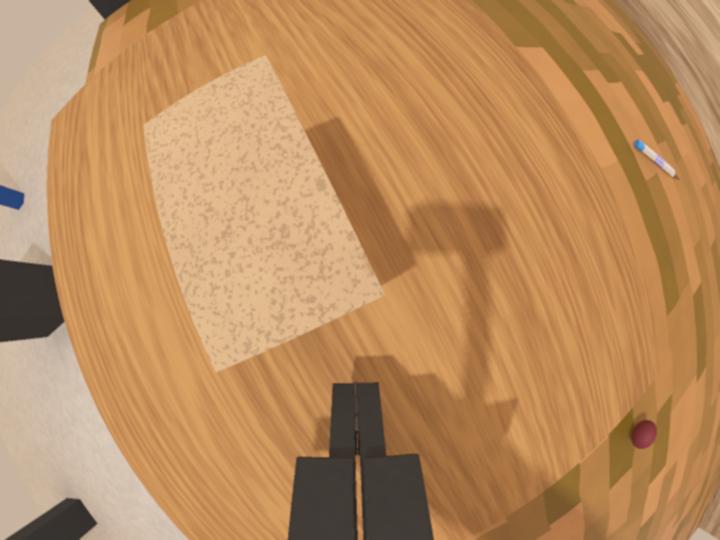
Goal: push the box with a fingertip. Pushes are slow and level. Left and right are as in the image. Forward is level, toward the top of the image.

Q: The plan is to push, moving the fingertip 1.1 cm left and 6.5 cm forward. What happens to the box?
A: It slides, and turns counterclockwise by about 15° (seen from above).
